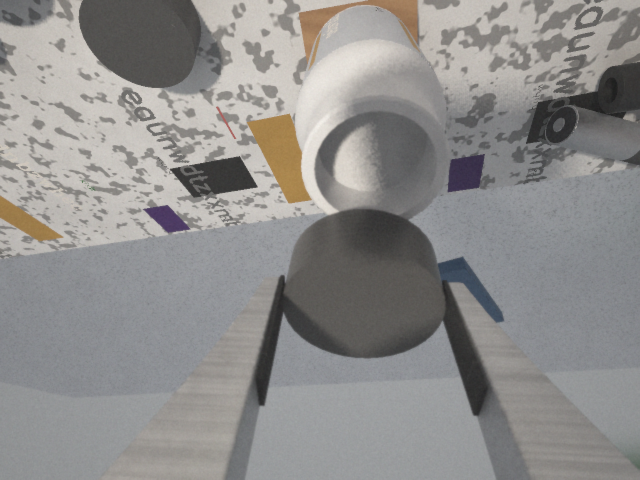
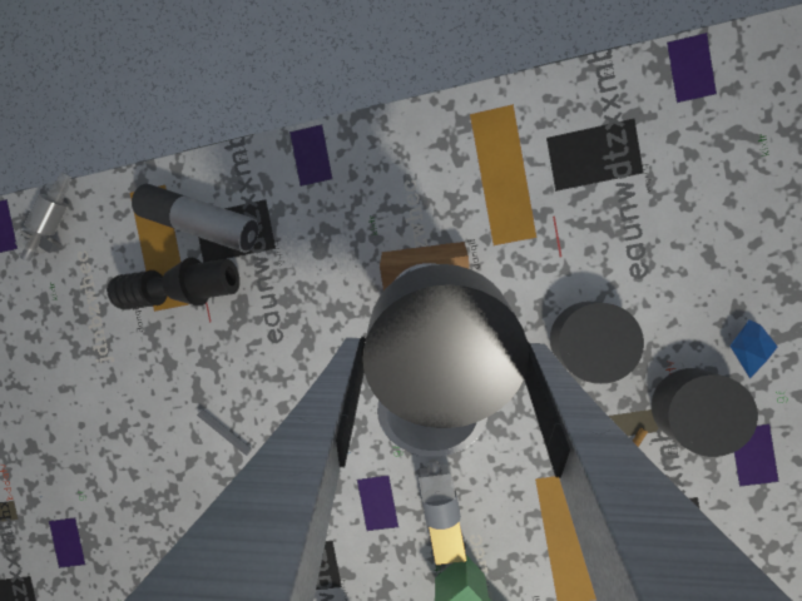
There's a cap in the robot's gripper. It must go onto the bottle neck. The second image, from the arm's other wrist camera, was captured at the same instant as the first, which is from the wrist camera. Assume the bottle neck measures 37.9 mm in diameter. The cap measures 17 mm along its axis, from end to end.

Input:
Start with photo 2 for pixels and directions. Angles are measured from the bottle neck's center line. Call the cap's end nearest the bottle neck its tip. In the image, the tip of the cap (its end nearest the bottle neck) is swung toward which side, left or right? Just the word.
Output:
left

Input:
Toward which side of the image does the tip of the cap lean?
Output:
Left

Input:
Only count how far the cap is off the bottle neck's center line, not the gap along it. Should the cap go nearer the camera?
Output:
No

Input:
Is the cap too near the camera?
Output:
Yes

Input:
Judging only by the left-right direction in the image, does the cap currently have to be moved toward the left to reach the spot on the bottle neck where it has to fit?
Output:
Yes

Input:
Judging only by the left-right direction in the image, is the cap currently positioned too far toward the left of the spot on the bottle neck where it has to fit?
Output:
No
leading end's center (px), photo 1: x=362, y=267
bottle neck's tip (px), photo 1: x=374, y=171
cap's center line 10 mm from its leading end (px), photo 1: x=362, y=291
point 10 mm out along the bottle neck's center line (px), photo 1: x=377, y=191
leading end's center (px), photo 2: x=440, y=332
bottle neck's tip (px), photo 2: x=432, y=415
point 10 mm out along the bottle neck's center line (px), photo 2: x=432, y=436
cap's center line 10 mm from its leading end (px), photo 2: x=443, y=348
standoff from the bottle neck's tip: 1.2 mm
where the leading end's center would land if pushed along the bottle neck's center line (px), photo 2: x=440, y=330
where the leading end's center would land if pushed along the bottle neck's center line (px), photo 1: x=362, y=264

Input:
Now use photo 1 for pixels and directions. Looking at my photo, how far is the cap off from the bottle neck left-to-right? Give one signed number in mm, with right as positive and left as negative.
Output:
-5.4 mm

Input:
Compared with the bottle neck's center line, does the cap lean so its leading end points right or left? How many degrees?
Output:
2° right
